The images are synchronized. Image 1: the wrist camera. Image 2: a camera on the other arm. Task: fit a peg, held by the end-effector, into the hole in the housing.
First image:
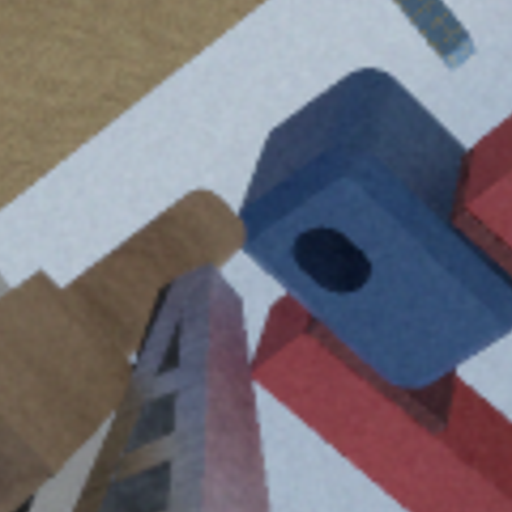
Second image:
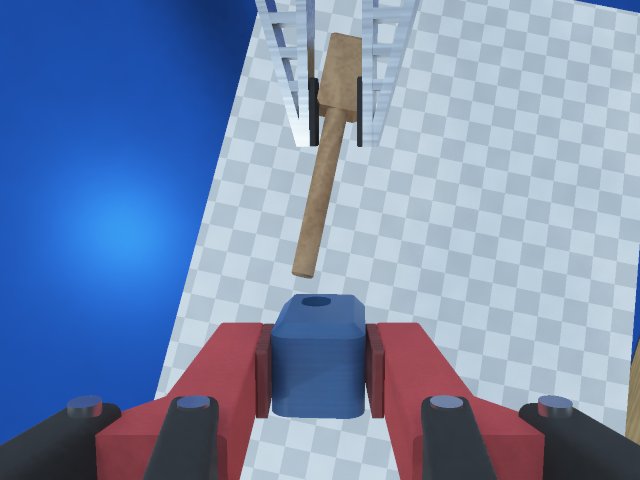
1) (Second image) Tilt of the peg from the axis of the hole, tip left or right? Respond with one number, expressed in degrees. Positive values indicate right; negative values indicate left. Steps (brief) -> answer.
Tip at (302, 276)
50 mm back along its center line: (341, 90)
If it were straight, that would be at (301, 71)
The difference has a component of 42.0 px right
At about 3.98 px/mm, that's 42.0 / 3.98 = 10.6 mm
Its tail end leans asin(10.6 / 50) = 12° that way, so its tip points left
So: -12

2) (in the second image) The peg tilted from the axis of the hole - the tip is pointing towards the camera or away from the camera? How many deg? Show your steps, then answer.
If it were straight, the peg would be seen about 78° from end-on
It's seen about 94° from end-on
Its tail end leans 94 - 78 = 16° away from the camera, so its tip points towards the camera
So: Towards, 16°

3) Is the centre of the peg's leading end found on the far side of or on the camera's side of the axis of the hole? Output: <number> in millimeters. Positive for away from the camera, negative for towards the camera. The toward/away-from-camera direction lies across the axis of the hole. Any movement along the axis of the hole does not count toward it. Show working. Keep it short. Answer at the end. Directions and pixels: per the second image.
The second image: tip at (302, 276), hole at (316, 301)
The first image: tip at (211, 223), hole at (332, 260)
Let g be the gap along the axis, d the offset away from the second image's camera, and s the offset to the right in the second image
s ≈ -3.4 mm
In the second image it looks 6.3 mm out along the axis: 0.97 g + 0.25 d = 6.3
In the first image it looks -12.8 mm across the axis (right is positive): -0.87 d + 0.5 s = -12.8
Solving: g = 3.2 mm, d = 12.8 mm
So: 12.8

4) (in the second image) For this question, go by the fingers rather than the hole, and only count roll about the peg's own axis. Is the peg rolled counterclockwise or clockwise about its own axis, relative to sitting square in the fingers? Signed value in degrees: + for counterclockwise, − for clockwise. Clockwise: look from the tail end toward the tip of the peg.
15
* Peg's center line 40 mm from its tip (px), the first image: (64, 351)
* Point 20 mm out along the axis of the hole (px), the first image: (298, 383)
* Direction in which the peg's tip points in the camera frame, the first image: [0.06, -0.15, 0.99]
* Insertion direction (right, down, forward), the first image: [0.03, -0.48, 0.87]
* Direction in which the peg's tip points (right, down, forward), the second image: [-0.21, 0.97, -0.13]
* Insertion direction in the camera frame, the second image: [0.00, 0.99, 0.15]
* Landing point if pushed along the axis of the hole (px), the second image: (302, 288)
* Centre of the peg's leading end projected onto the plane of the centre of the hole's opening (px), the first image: (218, 205)

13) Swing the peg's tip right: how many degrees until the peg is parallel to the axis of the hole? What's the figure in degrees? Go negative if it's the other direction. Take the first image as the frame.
-9

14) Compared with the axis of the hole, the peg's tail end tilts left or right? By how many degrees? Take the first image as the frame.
Left, 9°
